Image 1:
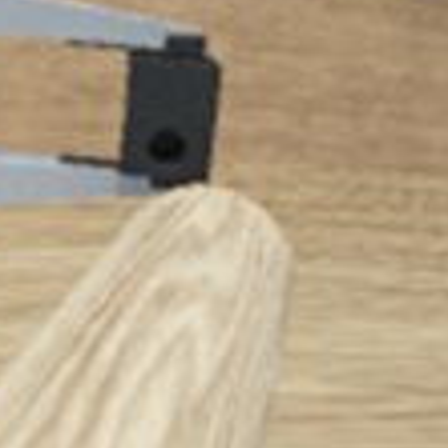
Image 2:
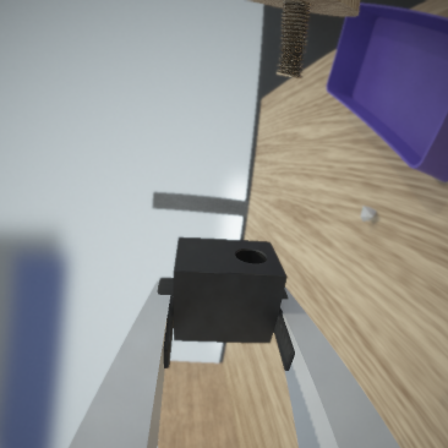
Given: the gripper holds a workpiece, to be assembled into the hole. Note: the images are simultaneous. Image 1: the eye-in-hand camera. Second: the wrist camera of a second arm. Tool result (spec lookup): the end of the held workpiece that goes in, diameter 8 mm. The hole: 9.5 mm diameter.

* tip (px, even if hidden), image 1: (219, 242)
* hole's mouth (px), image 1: (167, 148)
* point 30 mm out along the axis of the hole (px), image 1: (174, 174)
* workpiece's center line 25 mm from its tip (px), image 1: (203, 276)
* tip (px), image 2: (289, 76)
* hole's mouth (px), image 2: (251, 255)
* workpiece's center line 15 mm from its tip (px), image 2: (294, 28)
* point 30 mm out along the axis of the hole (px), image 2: (263, 158)
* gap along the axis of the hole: 55.5 mm
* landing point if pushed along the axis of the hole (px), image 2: (269, 245)
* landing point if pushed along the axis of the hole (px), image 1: (197, 180)
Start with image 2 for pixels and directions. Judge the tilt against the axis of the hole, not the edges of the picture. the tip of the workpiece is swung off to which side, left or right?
left
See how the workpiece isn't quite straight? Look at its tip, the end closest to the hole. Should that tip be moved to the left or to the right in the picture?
Right
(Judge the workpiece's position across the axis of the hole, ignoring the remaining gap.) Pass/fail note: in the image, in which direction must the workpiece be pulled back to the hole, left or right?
Left
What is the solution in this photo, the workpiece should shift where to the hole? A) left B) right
A
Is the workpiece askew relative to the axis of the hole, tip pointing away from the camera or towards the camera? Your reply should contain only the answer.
away
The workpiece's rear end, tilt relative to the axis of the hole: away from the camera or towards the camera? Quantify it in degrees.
12° towards
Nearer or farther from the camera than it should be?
farther
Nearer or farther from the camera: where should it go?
nearer
